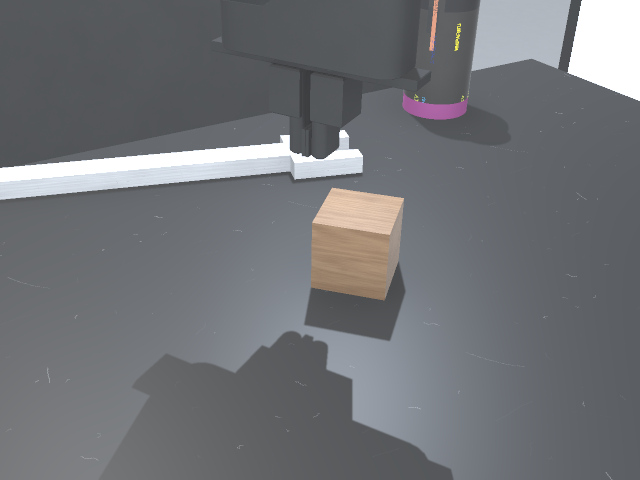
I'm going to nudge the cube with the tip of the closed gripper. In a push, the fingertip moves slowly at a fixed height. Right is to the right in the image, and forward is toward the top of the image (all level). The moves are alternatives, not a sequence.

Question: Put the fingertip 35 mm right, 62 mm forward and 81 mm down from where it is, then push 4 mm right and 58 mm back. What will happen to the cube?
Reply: It slides, and turns clockwise by about 15° (seen from above).

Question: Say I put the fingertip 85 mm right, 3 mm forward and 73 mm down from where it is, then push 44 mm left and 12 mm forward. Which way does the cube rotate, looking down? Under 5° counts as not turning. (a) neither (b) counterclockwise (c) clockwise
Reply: b

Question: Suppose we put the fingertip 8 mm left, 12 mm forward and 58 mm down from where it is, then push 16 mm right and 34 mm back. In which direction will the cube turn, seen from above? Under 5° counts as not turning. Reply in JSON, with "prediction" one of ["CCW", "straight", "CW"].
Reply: {"prediction": "CCW"}
